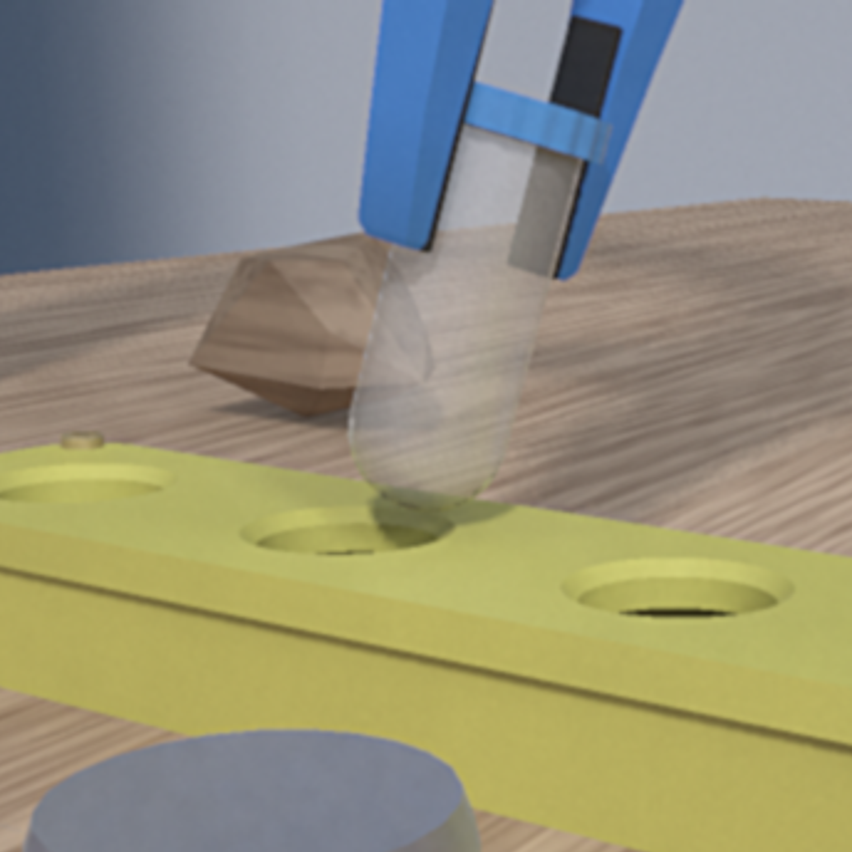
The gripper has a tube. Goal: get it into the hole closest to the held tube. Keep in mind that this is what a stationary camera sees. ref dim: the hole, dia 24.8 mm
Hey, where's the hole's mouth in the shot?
[348, 529]

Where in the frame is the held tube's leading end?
[410, 506]

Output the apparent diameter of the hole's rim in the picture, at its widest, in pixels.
185 px

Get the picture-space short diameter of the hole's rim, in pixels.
41 px

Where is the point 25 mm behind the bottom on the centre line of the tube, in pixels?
[455, 329]

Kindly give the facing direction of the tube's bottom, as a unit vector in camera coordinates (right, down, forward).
[-0.28, 0.94, 0.19]

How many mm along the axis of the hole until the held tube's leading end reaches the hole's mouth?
2.7 mm

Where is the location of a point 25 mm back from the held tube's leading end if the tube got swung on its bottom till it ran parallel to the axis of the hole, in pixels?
[404, 323]

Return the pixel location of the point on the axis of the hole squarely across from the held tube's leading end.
[347, 509]

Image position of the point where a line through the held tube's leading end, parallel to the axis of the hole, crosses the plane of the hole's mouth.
[410, 526]

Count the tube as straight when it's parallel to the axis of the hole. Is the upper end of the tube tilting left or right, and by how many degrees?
Right, 15 degrees

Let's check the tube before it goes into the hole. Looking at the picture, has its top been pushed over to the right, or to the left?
Right

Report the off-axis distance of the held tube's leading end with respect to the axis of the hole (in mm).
8.4 mm
